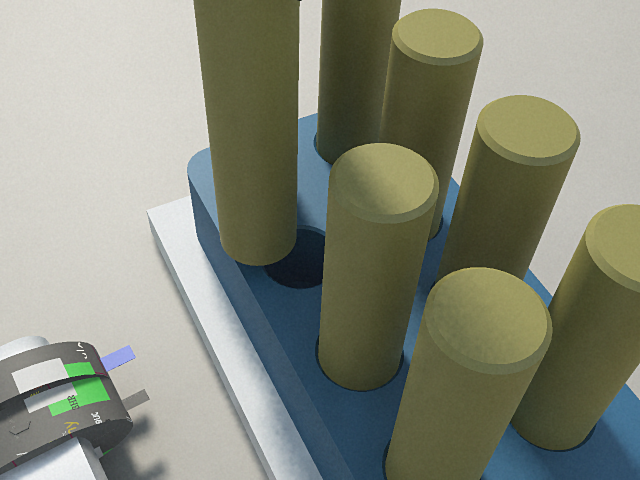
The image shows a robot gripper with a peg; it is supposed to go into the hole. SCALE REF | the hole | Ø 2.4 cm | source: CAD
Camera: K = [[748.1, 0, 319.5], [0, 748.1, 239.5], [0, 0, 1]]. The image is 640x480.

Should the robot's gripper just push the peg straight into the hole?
Not yet. Move the peg 13.1 mm right and 2.8 mm toward the camera. Then push it straight in.
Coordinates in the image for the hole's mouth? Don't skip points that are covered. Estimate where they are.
(300, 255)
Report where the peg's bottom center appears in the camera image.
(258, 238)
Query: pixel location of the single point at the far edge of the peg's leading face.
(258, 212)
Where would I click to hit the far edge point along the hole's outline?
(299, 227)
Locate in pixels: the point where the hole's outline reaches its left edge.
(262, 256)
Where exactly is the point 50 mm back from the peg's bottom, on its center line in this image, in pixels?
(252, 117)
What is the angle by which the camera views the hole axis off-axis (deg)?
37.7°
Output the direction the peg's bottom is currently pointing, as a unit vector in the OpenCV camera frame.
[-0.03, 0.63, 0.78]
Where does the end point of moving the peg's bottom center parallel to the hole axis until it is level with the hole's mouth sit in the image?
(259, 249)
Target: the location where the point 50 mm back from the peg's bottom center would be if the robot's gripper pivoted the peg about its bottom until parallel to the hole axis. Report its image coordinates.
(252, 117)
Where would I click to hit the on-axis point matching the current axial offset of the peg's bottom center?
(300, 244)
